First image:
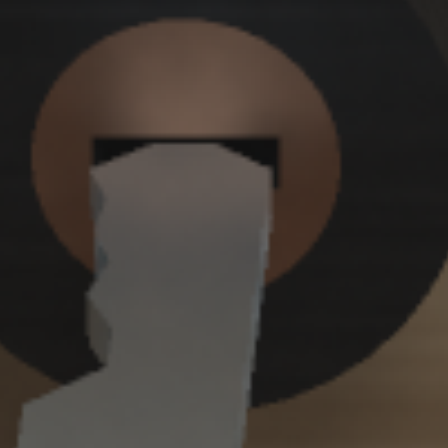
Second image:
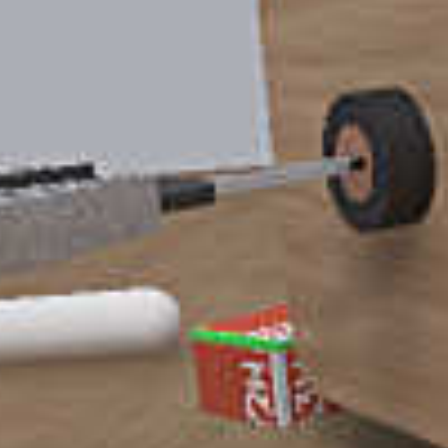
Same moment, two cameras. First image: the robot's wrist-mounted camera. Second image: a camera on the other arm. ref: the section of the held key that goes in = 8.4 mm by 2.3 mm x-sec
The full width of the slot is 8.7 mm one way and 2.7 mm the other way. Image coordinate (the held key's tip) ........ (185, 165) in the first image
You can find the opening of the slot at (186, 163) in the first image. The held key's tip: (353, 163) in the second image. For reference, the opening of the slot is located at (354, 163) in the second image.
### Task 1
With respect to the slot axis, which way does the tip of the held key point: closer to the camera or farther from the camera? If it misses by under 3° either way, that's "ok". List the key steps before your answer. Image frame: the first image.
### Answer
If it were straight, the held key would be seen about 25° from end-on
It's seen about 25° from end-on
Its back end leans 25 - 25 = 0°
Answer: ok

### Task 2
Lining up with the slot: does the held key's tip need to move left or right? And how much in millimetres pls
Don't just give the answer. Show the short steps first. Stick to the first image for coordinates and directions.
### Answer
Tip at (185, 165), slot at (186, 163)
Gap along the axis ≈ 0.2 mm
Pushed straight in, it lands at (185, 163)
Its miss has a component of 0.5 px left
Scale that way ≈ 21.55 px/mm
Offset = 0.5 / 21.55 = 0.0 mm
Answer: 0.0 mm

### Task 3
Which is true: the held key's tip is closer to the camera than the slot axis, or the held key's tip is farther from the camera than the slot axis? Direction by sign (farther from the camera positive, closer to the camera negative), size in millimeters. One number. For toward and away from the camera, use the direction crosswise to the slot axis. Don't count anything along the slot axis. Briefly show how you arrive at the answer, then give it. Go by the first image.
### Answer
The first image: tip at (185, 165), slot at (186, 163)
The second image: tip at (353, 163), slot at (354, 163)
Let g be the gap along the axis, d the offset away from the first image's camera, and s the offset to the right in the first image
s ≈ 0.0 mm
In the first image it looks 0.1 mm out along the axis: 0.42 g + 0.91 d = 0.1
In the second image it looks 0.2 mm out along the axis: 0.89 g + 0.15 d - 0.42 s = 0.2
Solving: g = 0.2 mm, d = 0.0 mm
Answer: 0.0
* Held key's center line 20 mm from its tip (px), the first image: (143, 372)
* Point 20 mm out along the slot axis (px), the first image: (144, 367)
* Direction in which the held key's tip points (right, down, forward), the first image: [0.00, -0.32, 0.95]
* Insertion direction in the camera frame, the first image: [0.00, -0.32, 0.95]
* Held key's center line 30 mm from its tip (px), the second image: (205, 187)
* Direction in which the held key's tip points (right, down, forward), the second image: [0.92, -0.16, 0.35]
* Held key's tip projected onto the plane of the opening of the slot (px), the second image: (354, 163)
